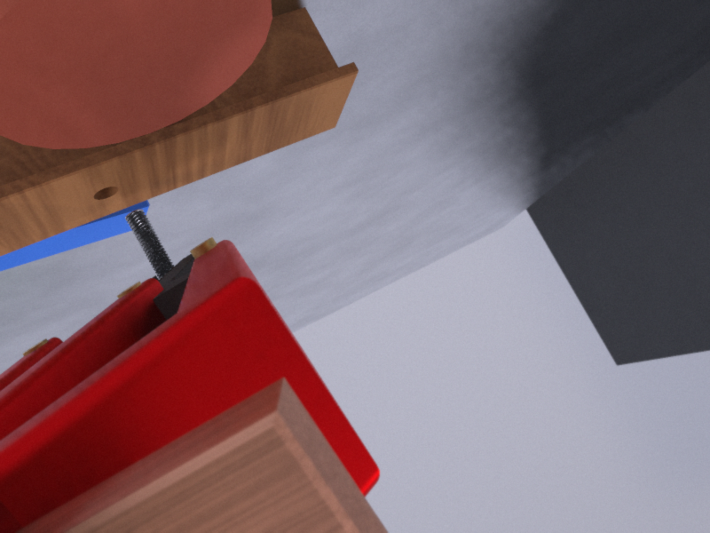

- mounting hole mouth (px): [106, 193]
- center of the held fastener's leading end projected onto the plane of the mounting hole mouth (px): [125, 195]
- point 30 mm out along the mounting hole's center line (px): [158, 303]
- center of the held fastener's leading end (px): [133, 213]
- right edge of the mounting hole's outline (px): [118, 188]
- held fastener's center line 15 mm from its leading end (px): [162, 265]
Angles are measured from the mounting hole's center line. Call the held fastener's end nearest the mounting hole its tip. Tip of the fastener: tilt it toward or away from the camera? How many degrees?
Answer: Away, 3°
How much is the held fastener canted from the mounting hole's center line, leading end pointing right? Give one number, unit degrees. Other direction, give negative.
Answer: -3
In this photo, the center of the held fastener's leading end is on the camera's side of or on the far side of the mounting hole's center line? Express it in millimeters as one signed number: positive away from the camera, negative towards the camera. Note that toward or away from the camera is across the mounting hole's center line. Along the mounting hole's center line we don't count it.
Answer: 6
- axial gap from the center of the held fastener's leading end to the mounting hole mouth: 5 mm
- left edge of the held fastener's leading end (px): [124, 218]
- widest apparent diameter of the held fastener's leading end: 20 px
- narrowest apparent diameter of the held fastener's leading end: 6 px
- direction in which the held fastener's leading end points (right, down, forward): [-0.50, -0.86, 0.07]
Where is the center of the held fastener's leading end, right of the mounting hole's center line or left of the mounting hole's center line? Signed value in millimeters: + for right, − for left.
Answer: 4
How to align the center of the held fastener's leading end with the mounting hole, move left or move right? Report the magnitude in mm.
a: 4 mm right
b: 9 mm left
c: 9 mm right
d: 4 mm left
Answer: d
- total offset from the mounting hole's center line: 7 mm
